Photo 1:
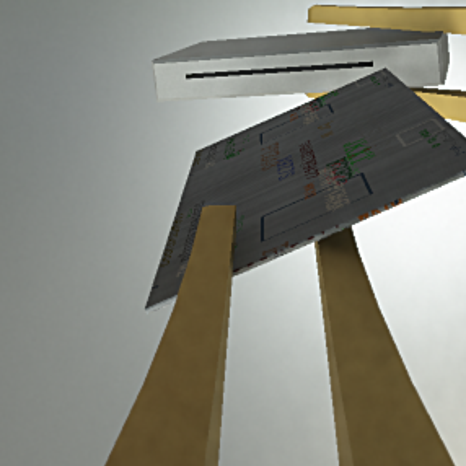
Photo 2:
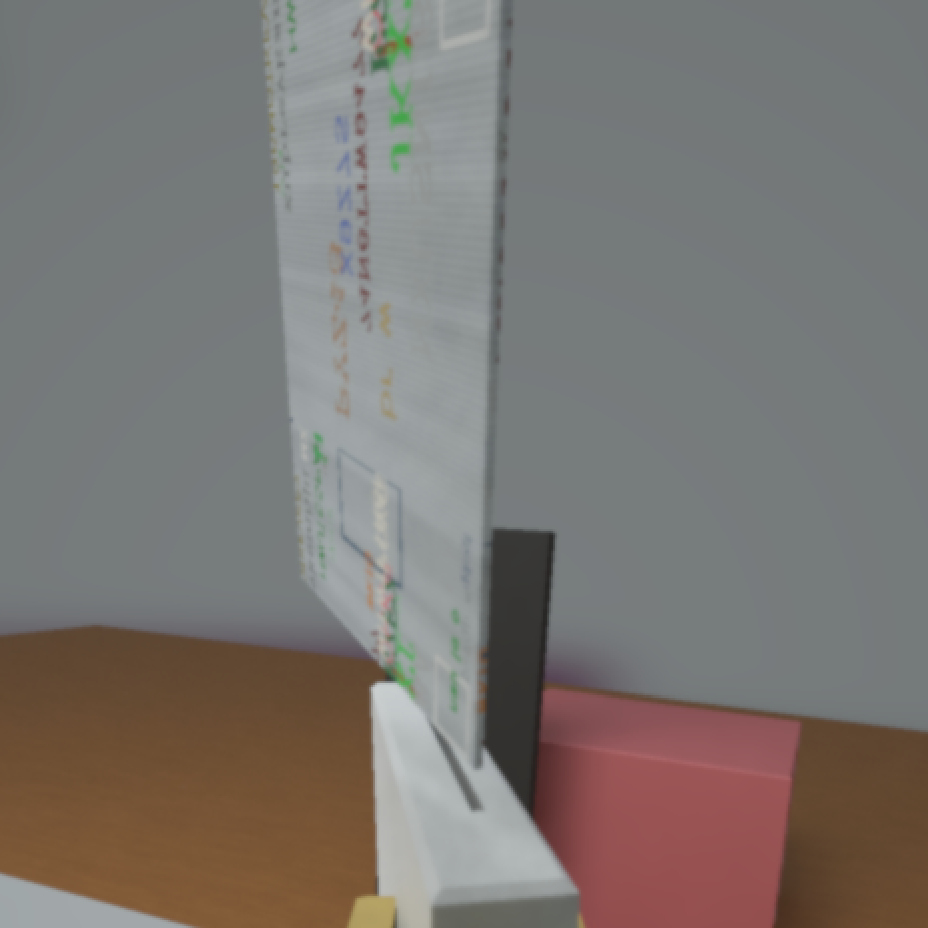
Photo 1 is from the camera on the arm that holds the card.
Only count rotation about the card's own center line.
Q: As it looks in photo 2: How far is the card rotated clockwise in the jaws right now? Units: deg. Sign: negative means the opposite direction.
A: -23
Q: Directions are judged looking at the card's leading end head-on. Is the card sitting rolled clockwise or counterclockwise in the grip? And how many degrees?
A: clockwise, 23 degrees
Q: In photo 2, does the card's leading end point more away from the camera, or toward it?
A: away
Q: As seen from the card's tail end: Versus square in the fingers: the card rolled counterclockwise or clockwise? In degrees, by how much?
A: counterclockwise, 23 degrees
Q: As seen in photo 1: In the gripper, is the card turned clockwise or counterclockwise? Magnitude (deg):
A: counterclockwise, 23 degrees
